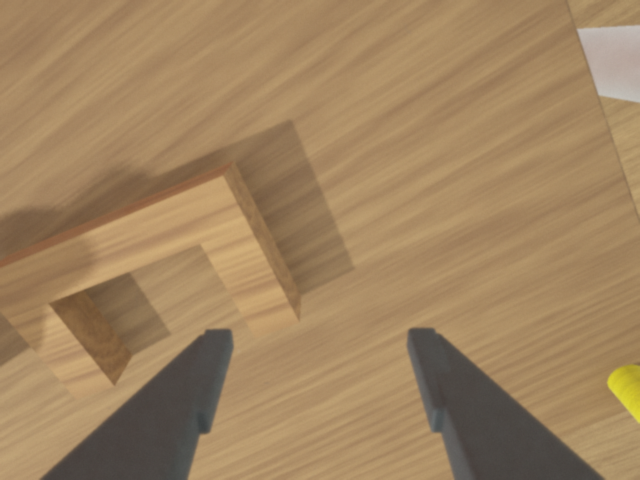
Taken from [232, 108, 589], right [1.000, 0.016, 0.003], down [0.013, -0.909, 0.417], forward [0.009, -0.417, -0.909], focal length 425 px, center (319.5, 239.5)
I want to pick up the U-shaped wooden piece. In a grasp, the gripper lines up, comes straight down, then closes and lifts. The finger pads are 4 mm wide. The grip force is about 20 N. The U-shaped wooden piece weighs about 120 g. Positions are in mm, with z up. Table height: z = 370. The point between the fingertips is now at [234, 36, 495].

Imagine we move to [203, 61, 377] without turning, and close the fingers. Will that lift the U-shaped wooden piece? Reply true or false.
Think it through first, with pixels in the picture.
Open fingertips: [210, 147] and [304, 147]
Their height above the table: 7 mm
Way in: clear.
Between the pads: nothing. They close 6 mm to the side of it.
Answer: false
